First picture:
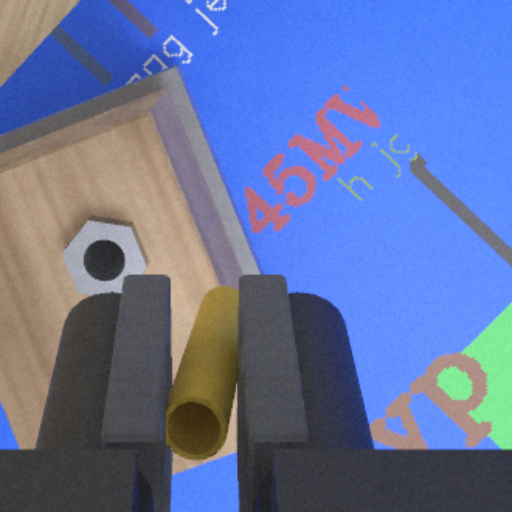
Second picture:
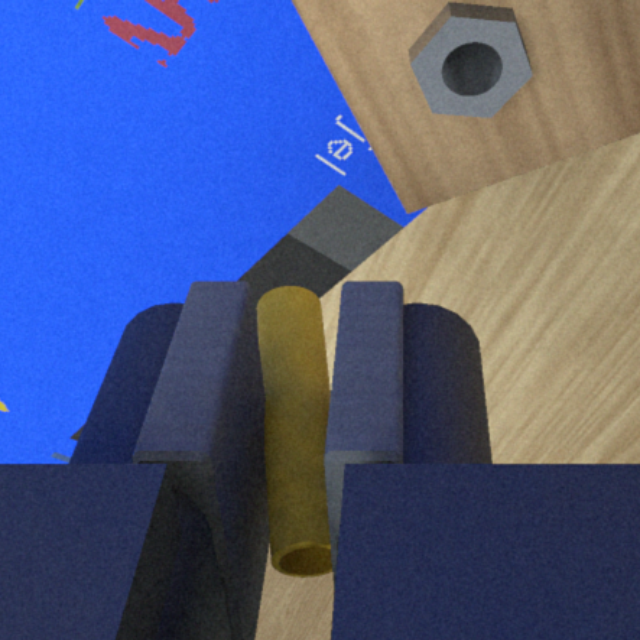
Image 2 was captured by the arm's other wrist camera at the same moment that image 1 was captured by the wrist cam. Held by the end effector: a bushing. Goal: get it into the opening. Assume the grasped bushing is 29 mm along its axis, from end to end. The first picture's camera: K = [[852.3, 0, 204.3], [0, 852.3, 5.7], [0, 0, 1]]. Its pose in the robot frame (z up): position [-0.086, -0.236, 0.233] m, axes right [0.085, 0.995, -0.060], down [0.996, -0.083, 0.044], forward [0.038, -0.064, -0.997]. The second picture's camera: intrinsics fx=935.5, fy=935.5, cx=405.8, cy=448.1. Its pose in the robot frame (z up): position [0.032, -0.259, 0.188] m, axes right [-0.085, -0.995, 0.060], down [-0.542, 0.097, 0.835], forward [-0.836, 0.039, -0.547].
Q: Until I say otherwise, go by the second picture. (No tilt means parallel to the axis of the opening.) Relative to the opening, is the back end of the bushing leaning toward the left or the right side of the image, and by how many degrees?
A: Toward the right side, 3.9 degrees
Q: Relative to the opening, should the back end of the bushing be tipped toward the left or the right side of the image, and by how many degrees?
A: Toward the left side, 3.9 degrees
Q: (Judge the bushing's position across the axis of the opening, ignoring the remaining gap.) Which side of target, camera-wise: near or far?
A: Far.
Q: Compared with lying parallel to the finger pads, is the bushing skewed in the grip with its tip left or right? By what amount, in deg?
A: left, 7.4°
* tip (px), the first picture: (225, 310)
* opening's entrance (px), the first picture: (104, 260)
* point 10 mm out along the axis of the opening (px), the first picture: (93, 281)
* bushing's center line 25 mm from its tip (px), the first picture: (199, 405)
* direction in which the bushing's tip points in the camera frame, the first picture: [0.13, -0.04, 0.99]
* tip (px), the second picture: (289, 308)
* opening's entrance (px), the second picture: (472, 70)
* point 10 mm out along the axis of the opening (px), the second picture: (480, 124)
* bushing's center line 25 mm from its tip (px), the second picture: (306, 517)
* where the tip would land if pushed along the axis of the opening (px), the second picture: (291, 111)
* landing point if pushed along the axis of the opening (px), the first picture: (231, 235)
